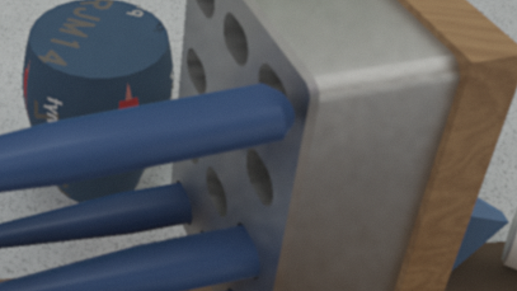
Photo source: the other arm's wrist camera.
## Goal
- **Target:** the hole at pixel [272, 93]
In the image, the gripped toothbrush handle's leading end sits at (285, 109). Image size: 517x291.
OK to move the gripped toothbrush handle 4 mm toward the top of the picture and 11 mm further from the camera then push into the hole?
Yes. It's already straight, so go ahead.
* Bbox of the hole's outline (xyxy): [258, 63, 288, 123]
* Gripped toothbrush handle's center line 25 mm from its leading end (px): (186, 127)
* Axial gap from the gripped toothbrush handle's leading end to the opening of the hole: 2 mm
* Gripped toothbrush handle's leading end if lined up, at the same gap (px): (264, 94)
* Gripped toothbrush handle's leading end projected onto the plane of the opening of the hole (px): (294, 107)
